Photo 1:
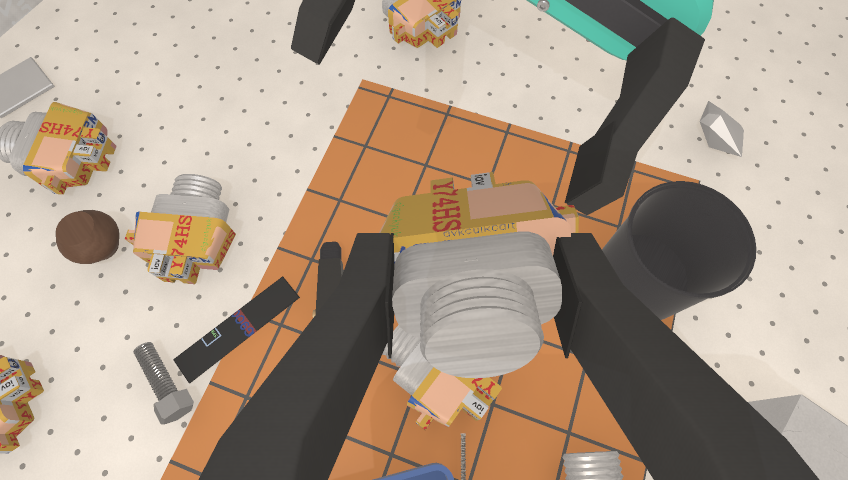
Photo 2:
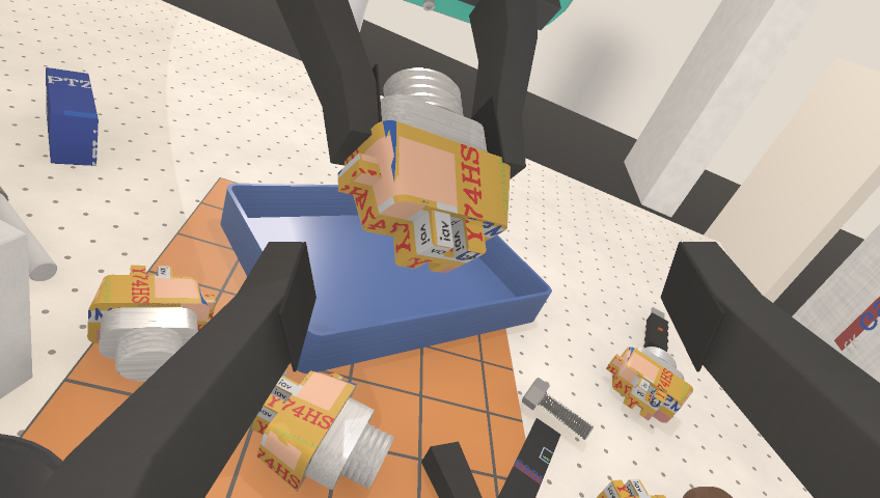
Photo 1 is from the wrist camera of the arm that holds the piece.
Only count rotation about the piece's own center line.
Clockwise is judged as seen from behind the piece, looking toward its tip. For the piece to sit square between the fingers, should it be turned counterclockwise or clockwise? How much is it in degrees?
8.9° clockwise
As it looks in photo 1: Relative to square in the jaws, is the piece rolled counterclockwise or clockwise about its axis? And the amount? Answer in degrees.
8.9° counterclockwise
